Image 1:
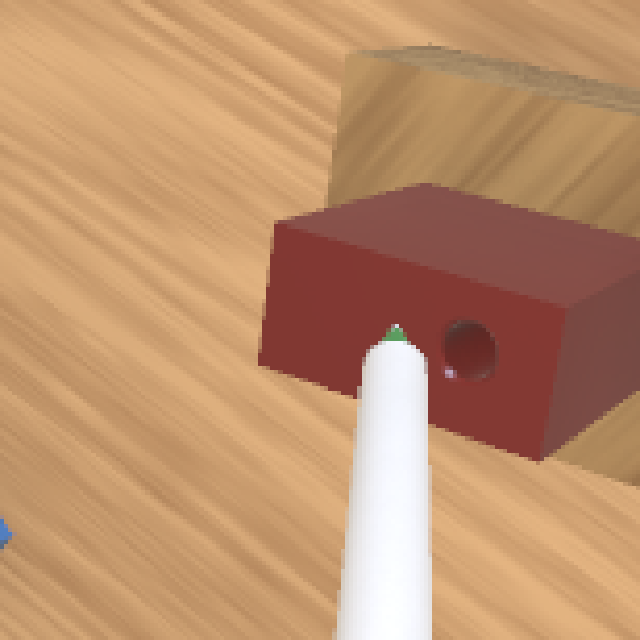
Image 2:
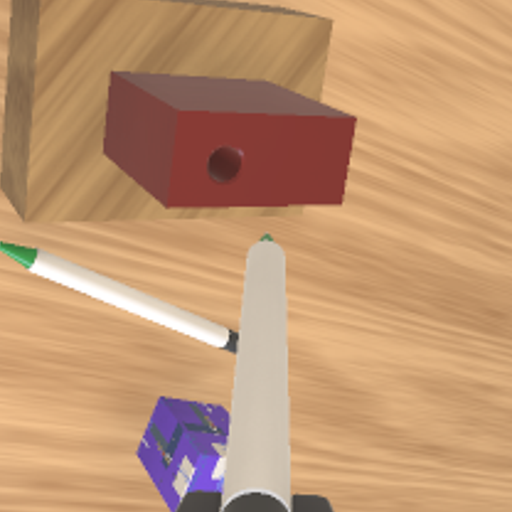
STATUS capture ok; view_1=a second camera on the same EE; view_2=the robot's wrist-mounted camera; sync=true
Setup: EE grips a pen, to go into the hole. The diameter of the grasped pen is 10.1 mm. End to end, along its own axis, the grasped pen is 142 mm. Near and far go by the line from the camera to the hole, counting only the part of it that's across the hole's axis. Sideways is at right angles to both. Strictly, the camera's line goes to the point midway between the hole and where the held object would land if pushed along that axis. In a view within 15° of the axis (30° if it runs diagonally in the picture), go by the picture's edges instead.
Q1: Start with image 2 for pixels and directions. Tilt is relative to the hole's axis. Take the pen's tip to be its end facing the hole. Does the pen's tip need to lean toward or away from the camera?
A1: It needs to lean toward the camera.
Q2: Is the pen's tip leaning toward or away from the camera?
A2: It's leaning away from the camera.
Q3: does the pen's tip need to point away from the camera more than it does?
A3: no
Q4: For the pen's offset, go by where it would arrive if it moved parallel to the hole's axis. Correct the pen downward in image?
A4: No
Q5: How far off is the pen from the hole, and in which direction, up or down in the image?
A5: 10.0 mm down
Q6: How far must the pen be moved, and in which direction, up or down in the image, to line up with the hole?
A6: 10.0 mm up
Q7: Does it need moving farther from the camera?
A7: No.
